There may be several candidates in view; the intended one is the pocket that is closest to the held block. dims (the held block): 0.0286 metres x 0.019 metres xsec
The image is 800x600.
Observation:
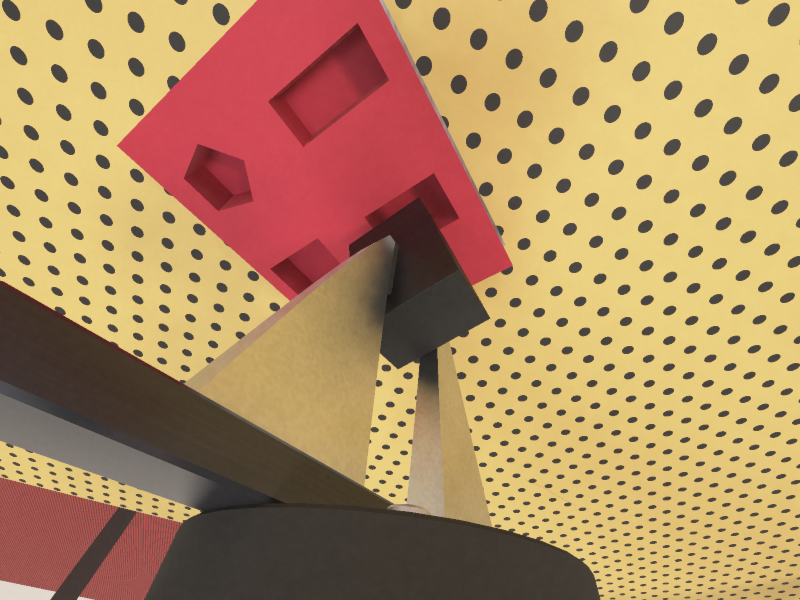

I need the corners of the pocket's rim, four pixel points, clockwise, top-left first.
(364, 217), (433, 173), (459, 218), (393, 255)
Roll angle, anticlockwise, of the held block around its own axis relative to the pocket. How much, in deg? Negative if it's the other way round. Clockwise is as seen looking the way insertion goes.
0
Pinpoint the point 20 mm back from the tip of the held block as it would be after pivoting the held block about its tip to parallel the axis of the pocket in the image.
(399, 274)
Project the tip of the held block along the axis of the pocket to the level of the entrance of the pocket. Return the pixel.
(397, 227)
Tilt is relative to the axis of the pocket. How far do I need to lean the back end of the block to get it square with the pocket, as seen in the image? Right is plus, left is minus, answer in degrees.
-8°
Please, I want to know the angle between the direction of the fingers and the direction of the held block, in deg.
15
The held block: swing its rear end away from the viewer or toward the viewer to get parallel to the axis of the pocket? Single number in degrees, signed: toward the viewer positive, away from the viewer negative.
0
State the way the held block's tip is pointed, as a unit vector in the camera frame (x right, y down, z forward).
[-0.16, -0.61, 0.77]
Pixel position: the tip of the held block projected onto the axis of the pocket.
(413, 231)
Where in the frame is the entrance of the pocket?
(412, 217)
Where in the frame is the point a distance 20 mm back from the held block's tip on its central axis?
(408, 273)
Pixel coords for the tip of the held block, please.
(397, 241)
